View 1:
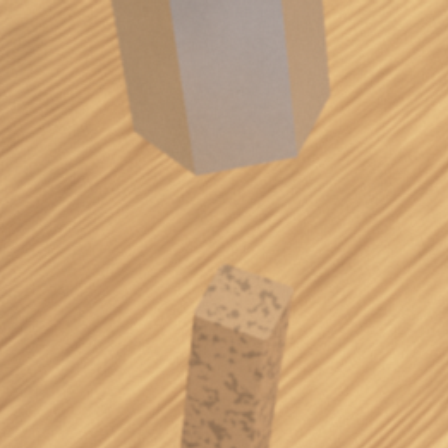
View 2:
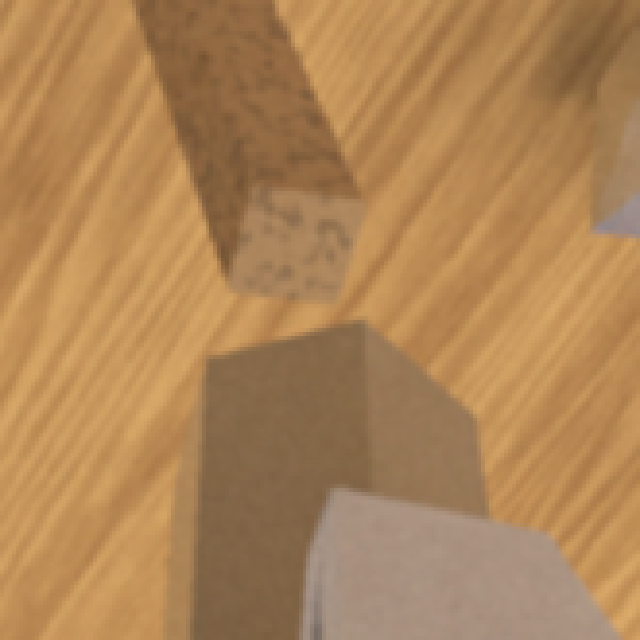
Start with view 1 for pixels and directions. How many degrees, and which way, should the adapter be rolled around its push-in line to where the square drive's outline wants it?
30.7° clockwise.
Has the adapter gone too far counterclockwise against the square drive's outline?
Yes
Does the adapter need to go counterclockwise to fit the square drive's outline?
No
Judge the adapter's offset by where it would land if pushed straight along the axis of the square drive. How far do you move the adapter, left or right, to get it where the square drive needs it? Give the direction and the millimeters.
3.8 mm right
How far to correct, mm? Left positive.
-3.8 mm
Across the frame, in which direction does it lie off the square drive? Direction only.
left
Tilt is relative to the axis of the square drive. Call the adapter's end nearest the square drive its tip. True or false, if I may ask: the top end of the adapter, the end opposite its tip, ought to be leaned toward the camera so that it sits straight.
True
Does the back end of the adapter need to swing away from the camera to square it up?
No
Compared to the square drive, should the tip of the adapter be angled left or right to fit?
Left.
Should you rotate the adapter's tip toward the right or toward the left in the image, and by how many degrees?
Toward the left, 11.1°
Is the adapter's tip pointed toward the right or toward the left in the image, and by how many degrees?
Toward the right, 11.1°
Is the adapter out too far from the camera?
Yes
